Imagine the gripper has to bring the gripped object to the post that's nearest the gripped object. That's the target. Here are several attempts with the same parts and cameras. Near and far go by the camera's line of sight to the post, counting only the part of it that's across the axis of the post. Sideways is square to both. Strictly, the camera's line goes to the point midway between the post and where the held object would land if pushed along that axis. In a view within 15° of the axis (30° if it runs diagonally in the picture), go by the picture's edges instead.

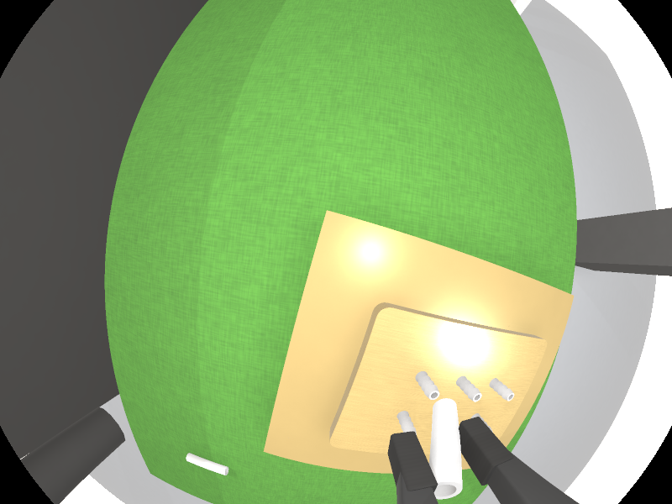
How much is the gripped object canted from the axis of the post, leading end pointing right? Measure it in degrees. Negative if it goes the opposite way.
18
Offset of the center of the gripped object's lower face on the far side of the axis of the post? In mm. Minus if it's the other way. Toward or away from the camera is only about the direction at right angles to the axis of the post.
1
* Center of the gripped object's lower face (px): (444, 407)

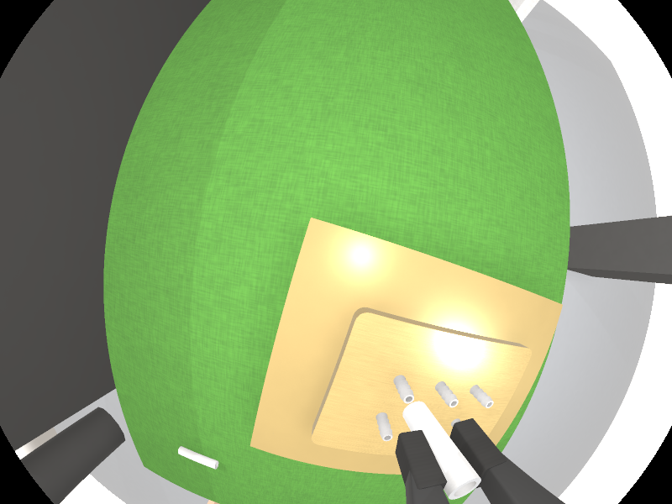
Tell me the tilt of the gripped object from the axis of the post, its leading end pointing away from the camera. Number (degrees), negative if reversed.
-3
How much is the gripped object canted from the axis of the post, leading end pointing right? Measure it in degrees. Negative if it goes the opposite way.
-4
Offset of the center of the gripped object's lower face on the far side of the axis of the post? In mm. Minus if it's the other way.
-5
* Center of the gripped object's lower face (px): (414, 410)

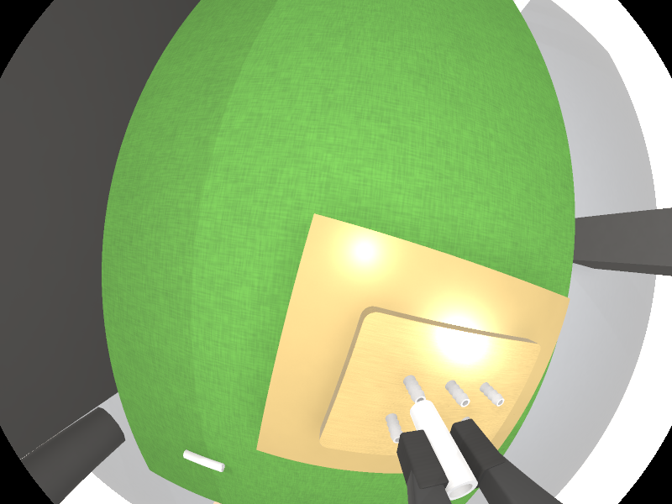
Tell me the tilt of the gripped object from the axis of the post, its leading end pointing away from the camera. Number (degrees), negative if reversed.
1
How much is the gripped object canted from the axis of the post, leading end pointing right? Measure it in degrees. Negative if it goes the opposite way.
1
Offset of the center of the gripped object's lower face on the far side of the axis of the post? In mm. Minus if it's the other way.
-4
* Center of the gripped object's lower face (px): (421, 409)

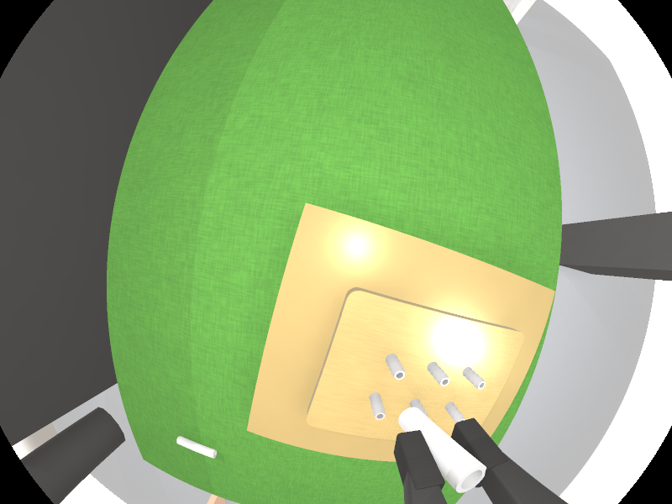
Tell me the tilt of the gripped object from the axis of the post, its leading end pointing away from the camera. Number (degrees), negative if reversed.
5
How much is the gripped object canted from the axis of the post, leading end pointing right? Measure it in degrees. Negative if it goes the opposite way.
-11
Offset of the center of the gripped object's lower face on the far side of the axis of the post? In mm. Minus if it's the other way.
9
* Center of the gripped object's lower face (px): (409, 417)

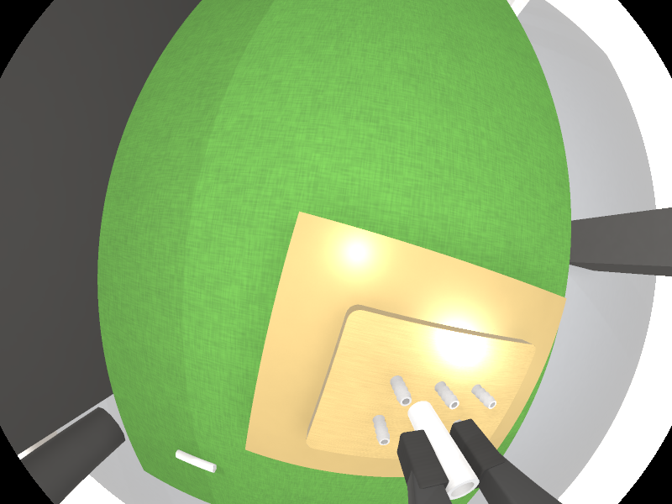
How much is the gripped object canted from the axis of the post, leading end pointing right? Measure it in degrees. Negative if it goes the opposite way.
0
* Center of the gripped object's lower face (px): (419, 410)

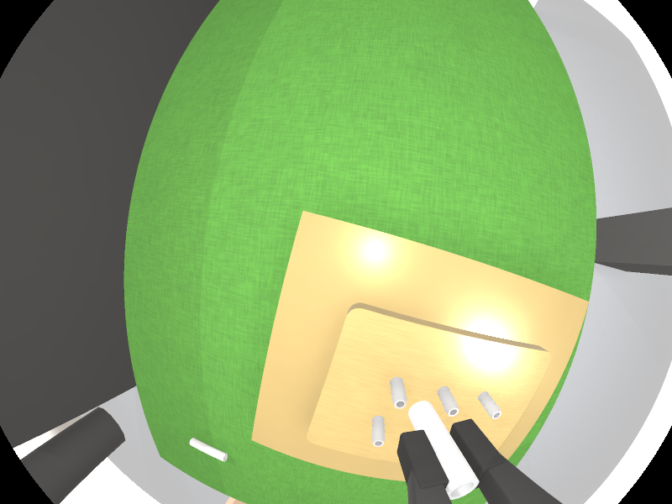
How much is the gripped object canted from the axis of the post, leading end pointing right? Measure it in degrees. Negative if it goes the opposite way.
-8
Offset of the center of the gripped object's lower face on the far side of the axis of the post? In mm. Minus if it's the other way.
3
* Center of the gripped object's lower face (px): (419, 410)

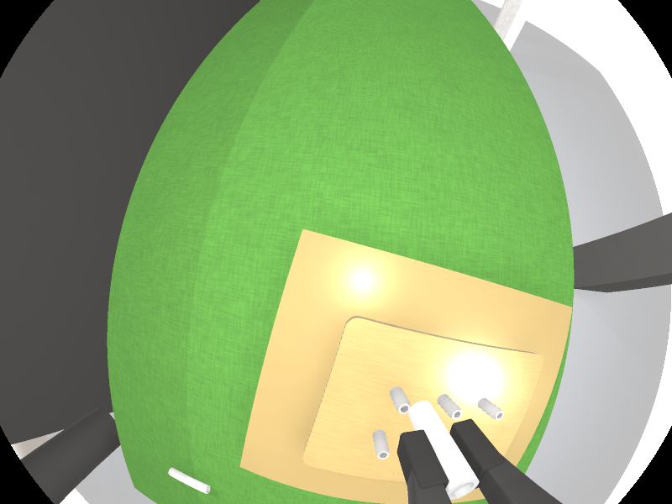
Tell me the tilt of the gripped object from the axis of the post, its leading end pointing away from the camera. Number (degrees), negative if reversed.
-11
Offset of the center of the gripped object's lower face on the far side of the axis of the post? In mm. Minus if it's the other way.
3
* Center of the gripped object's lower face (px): (419, 410)

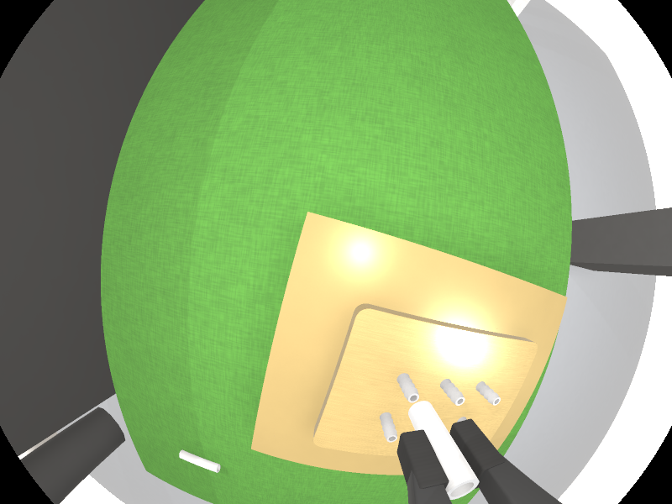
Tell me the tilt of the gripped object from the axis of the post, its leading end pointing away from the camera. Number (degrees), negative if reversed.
0
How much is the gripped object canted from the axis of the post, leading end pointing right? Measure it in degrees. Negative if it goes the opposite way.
0
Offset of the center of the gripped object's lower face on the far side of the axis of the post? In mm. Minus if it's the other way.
0
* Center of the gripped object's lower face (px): (419, 410)
